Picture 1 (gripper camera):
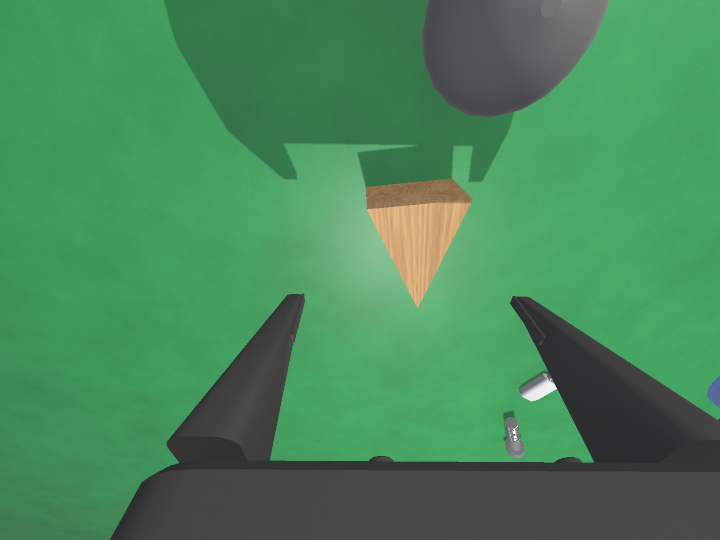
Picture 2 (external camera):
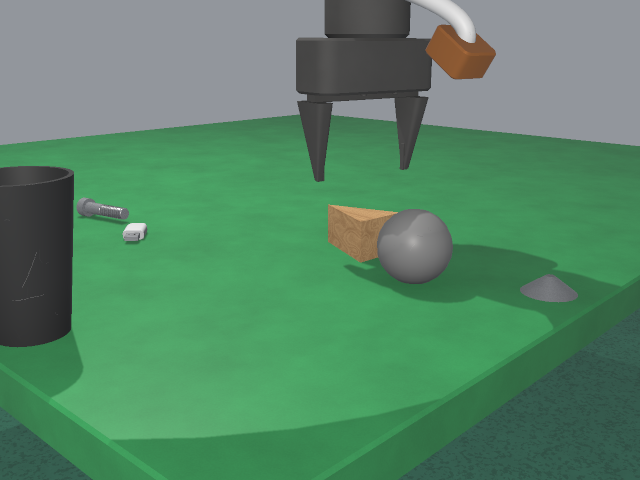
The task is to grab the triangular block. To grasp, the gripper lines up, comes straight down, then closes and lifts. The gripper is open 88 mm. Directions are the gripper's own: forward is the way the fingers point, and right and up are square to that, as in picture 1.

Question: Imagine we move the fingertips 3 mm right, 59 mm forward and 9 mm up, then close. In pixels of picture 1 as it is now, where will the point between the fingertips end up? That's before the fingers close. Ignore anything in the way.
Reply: [399, 222]

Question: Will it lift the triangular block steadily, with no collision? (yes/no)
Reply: yes

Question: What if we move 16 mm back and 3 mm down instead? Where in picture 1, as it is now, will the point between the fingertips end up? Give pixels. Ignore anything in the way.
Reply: [413, 331]

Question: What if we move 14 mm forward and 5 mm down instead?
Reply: [402, 287]

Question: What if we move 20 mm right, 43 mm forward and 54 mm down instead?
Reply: [419, 320]

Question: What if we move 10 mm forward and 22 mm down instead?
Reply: [400, 319]

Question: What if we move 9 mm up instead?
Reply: [410, 282]

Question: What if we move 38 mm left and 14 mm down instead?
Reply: [321, 321]

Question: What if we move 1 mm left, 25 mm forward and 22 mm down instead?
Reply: [395, 301]

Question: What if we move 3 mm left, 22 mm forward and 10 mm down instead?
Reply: [393, 285]
